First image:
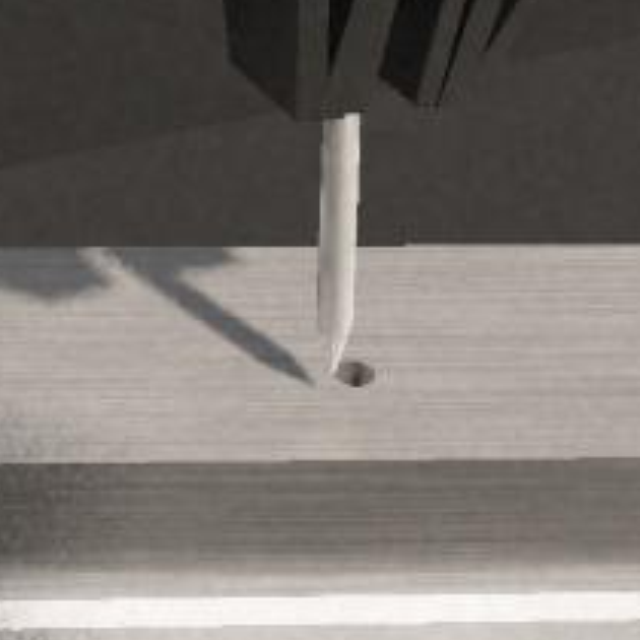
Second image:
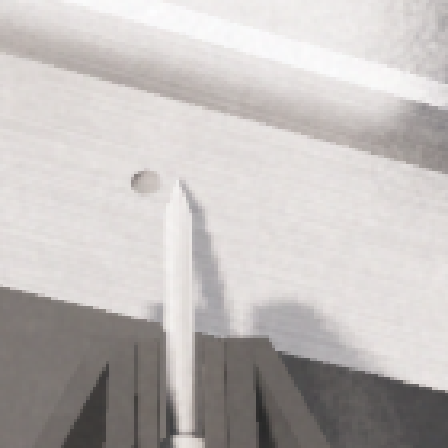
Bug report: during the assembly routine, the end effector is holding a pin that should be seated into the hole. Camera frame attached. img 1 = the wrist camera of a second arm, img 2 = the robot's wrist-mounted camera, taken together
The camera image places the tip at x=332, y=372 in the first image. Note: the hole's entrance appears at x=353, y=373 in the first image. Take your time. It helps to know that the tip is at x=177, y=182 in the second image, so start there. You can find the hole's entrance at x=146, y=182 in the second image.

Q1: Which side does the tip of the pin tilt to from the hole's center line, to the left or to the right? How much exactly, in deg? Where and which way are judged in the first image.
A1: 6 deg right
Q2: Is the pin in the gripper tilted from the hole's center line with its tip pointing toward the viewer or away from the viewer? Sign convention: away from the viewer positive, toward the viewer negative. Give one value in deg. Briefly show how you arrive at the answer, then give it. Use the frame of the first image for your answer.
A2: If it were straight, the pin would be seen about 54° from end-on
It's seen about 72° from end-on
Its back end leans 72 - 54 = 18° away from the viewer, so its tip points toward the viewer
Answer: -18
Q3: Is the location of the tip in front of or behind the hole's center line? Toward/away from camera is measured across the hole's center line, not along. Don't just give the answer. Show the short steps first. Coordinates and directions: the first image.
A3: The first image: tip at x=332, y=372, hole at x=353, y=373
The second image: tip at x=177, y=182, hole at x=146, y=182
Let g be the gap along the axis, d the offset away from the first image's camera, and s the offset to the right in the first image
s ≈ -1.4 mm
In the first image it looks -0.1 mm out along the axis: 0.8 g + 0.59 d = -0.1
In the second image it looks 2.7 mm across the axis (right is positive): -0.73 d - 0.69 s = 2.7
Solving: g = 1.6 mm, d = -2.4 mm
Answer: In front
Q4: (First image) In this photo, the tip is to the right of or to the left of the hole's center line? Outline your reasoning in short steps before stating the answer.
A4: Tip at x=332, y=372, hole at x=353, y=373
Gap along the axis ≈ 1.6 mm
Pushed straight in, it lands at x=329, y=391
Its miss has a component of 21.1 px to the left
Scale that way ≈ 15.51 px/mm
Offset = 21.1 / 15.51 = 1.4 mm
Answer: Left
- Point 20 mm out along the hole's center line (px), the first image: x=393, y=114
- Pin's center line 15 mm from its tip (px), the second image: x=179, y=333
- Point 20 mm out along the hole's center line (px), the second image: x=175, y=336
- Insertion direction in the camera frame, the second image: [-0.13, -0.51, 0.85]
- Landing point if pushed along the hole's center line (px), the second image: x=175, y=170
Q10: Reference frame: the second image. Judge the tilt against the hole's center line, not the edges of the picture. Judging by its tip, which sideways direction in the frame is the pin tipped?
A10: Right
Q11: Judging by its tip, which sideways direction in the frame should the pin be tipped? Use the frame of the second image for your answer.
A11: Left
